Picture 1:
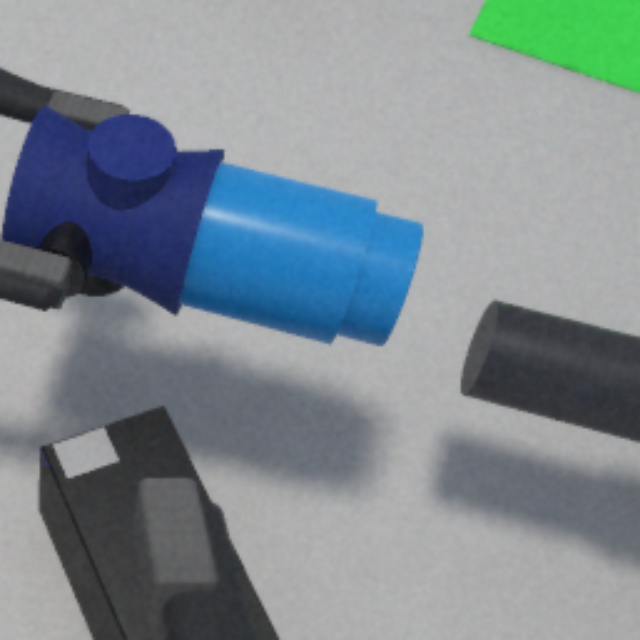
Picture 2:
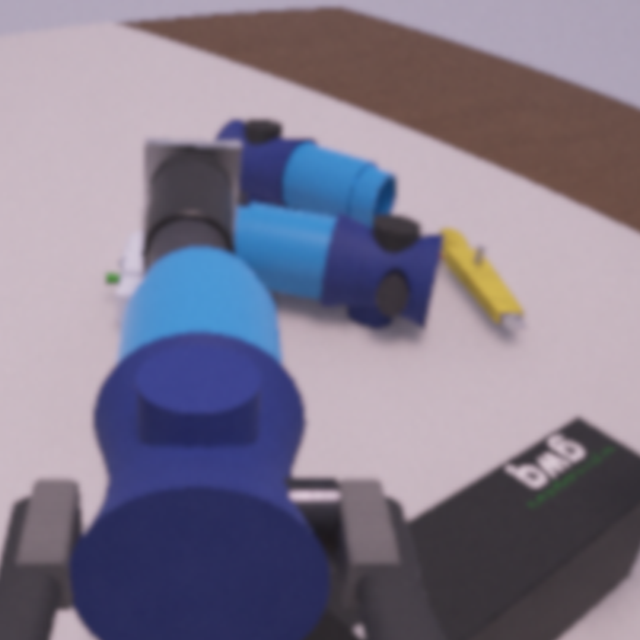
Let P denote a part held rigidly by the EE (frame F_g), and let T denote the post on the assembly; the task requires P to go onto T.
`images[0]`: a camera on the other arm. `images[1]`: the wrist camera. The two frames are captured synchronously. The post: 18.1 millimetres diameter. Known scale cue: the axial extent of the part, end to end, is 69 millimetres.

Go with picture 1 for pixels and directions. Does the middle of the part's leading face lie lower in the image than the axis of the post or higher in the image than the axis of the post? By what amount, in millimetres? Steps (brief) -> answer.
Leading end at (401, 285), post at (478, 348)
Gap along the axis ≈ 18.0 mm
Pushed straight on, it lands at (507, 312)
Its miss has a component of 41.5 px up in the image
Scale that way ≈ 5.77 px/mm
Offset = 41.5 / 5.77 = 7.2 mm
=> 7.2 mm higher
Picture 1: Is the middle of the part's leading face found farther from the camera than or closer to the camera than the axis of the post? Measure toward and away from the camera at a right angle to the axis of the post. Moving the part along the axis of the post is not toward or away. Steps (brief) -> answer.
Picture 1: leading end at (401, 285), post at (478, 348)
Picture 2: leading end at (200, 305), post at (185, 328)
Let g be the gap along the axis, d the offset away from picture 1's camera, and s the offset downward in picture 1
s ≈ -7.2 mm
In picture 1 it looks 15.2 mm out along the axis: 0.98 g + 0.19 d = 15.2
In picture 2 it looks 2.3 mm across the axis (right is positive): -0.61 d + 0.79 s = 2.3
Solving: g = 18.0 mm, d = -13.1 mm
=> Closer
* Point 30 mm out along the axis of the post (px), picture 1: (317, 305)
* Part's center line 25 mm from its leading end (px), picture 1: (260, 249)
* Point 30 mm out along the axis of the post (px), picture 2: (183, 414)
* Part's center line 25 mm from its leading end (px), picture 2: (199, 383)
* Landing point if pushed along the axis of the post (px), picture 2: (200, 260)
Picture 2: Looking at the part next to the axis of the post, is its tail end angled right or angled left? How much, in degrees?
0°
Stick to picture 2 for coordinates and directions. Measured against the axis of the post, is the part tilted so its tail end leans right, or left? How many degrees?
0°
